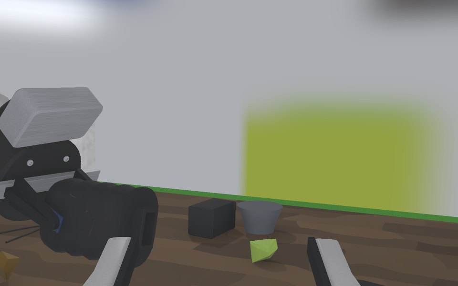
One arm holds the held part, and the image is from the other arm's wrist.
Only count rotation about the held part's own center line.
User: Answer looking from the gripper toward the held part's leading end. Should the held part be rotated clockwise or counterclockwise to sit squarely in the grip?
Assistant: clockwise

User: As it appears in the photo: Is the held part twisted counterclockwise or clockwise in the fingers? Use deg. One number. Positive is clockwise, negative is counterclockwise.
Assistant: +13
